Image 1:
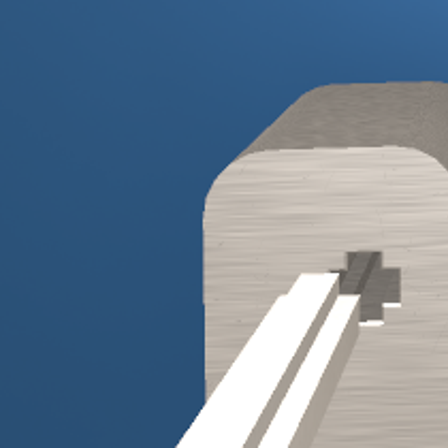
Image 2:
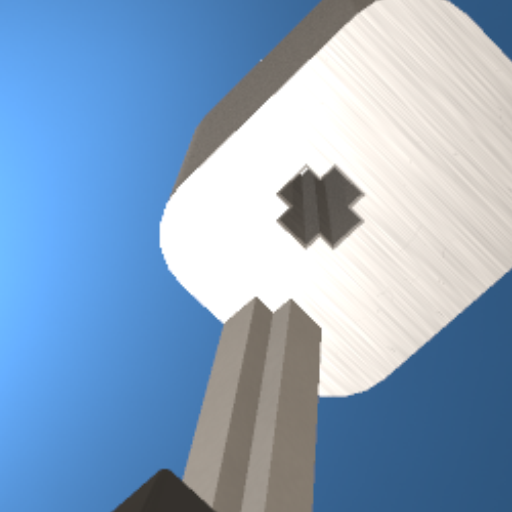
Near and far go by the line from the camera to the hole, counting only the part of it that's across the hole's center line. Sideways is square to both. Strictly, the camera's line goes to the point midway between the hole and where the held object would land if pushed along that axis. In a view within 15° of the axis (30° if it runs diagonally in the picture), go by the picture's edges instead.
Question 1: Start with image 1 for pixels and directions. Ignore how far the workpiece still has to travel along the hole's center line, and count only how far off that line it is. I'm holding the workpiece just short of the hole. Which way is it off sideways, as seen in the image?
Left.
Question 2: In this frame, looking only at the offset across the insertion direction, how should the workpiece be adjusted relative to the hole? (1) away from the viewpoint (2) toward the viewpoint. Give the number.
1
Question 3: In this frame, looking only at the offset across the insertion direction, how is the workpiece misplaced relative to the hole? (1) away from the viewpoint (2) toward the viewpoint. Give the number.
2
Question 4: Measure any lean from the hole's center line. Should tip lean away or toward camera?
toward
